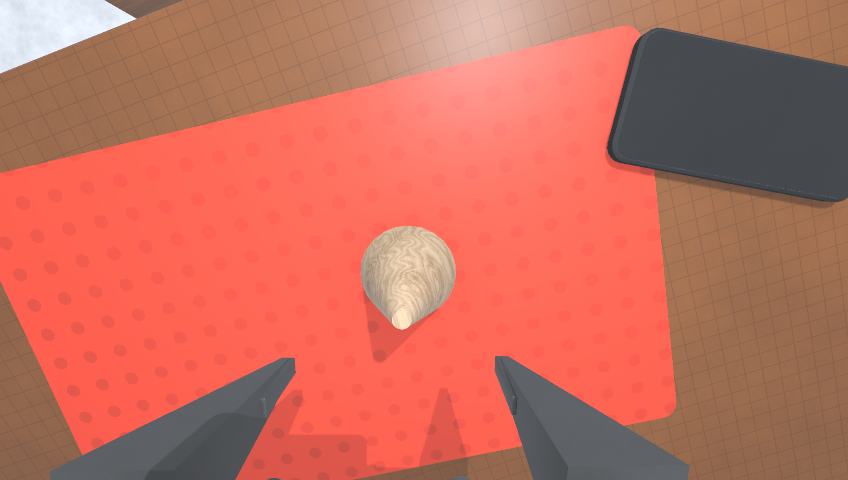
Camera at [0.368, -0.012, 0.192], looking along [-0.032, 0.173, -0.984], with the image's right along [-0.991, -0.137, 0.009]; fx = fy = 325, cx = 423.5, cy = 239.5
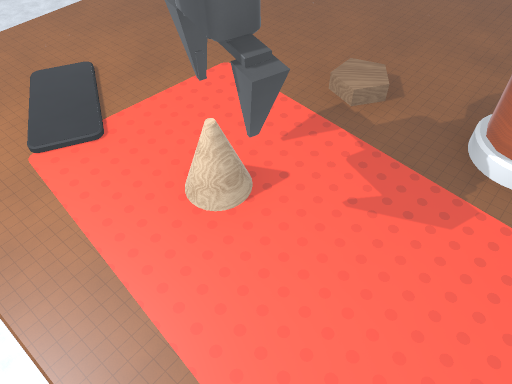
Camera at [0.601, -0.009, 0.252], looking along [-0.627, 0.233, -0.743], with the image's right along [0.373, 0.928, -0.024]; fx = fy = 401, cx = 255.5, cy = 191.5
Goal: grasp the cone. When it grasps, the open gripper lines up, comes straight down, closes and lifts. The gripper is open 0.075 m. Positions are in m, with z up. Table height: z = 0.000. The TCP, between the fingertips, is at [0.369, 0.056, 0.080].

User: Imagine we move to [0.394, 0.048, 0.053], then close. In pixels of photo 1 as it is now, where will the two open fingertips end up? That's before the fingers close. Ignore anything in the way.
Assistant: [263, 310] and [429, 309]

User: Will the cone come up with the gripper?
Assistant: Yes

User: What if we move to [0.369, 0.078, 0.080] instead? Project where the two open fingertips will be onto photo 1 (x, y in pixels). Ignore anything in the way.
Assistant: [291, 415] and [485, 413]

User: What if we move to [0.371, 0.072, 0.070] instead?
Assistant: [297, 386] and [477, 384]

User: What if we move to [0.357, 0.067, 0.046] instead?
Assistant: [345, 348] and [499, 347]
